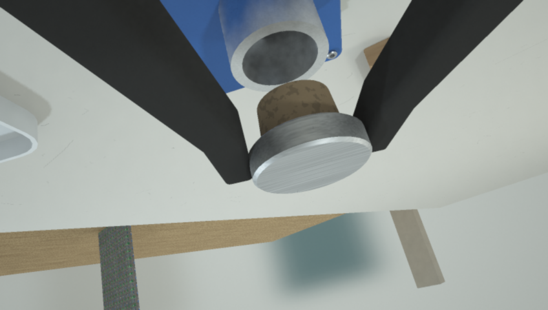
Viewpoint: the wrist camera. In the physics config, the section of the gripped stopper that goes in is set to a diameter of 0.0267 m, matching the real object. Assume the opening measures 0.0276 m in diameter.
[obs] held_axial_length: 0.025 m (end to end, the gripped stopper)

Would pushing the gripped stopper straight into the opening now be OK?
Yes. It's lined up and straight, so slide it straight in.
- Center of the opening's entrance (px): [280, 60]
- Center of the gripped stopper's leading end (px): [293, 104]
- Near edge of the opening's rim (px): [272, 33]
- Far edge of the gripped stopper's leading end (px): [298, 121]
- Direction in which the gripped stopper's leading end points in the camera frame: [-0.22, -0.89, 0.40]
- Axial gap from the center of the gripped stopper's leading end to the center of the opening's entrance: 19 mm
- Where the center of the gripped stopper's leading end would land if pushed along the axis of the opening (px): [280, 61]
